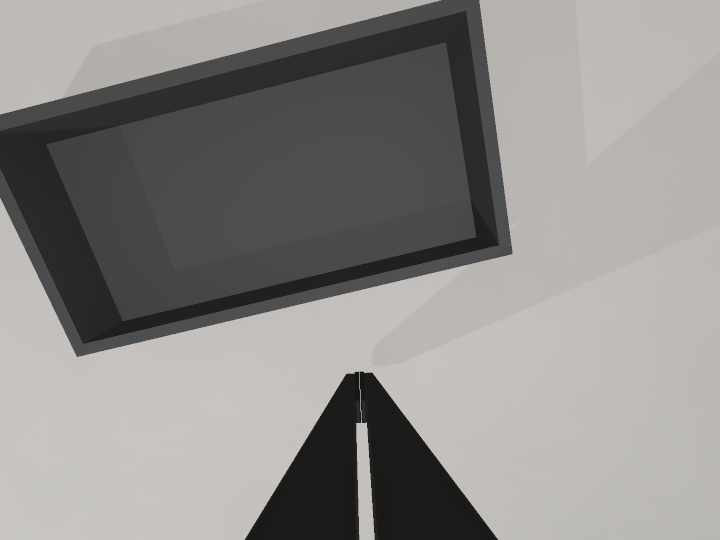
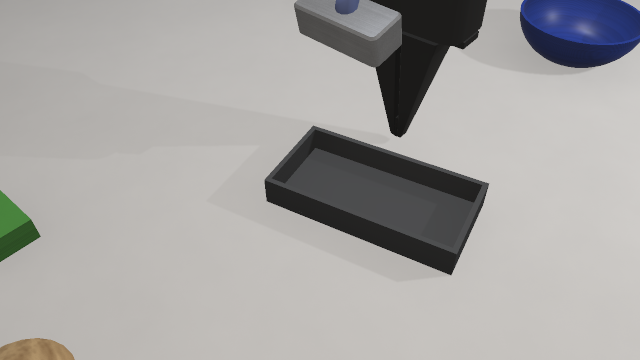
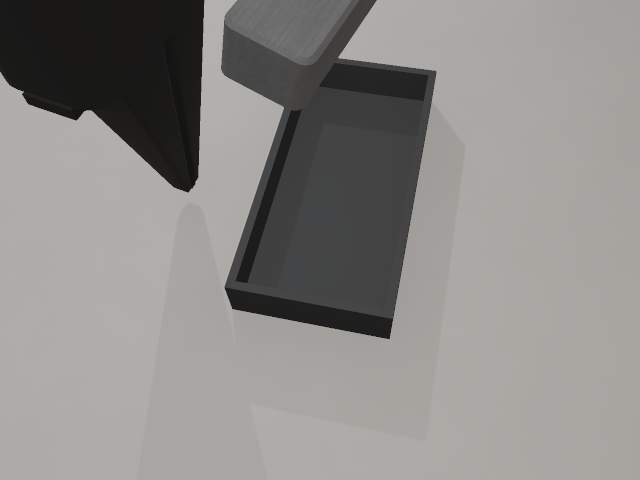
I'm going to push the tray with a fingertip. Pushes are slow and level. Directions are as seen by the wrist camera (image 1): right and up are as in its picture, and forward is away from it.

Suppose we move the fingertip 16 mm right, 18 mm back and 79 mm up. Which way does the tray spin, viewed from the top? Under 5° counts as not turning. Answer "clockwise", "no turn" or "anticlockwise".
anticlockwise

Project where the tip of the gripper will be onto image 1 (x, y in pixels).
[404, 175]

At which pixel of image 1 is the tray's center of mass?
[268, 192]

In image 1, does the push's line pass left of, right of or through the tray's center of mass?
Right of it
